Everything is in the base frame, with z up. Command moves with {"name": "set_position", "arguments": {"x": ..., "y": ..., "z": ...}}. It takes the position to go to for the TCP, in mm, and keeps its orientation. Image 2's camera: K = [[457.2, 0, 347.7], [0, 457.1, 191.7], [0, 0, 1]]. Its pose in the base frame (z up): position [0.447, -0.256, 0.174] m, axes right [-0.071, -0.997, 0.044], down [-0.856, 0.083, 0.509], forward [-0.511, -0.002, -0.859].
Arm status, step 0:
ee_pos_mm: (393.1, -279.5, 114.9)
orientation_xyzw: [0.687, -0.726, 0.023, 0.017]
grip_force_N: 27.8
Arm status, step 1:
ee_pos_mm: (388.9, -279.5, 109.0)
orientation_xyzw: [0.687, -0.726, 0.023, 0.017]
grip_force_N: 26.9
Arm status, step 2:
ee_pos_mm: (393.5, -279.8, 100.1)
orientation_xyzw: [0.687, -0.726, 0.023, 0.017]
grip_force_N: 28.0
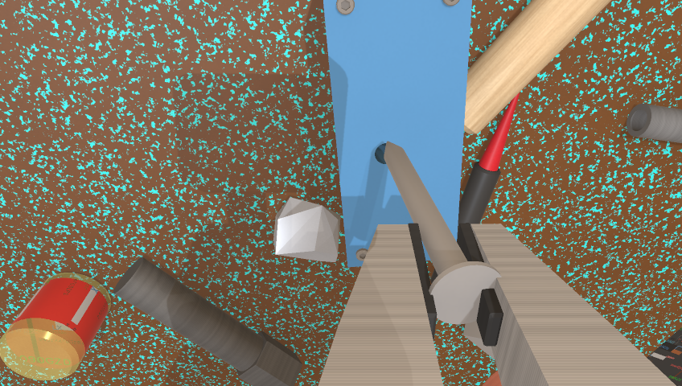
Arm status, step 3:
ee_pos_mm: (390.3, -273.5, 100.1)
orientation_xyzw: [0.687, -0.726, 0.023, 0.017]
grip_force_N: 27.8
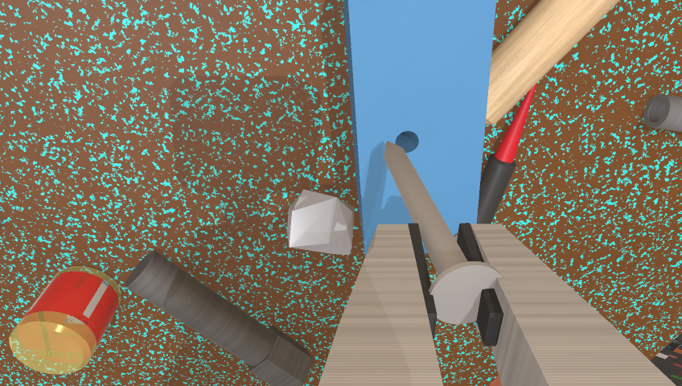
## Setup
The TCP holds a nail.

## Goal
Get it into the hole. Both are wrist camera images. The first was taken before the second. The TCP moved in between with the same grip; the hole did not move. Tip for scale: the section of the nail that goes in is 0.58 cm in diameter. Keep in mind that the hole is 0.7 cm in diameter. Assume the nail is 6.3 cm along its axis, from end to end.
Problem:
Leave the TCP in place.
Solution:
{"name": "set_position", "arguments": {"x": 390.3, "y": -273.5, "z": 100.1}}
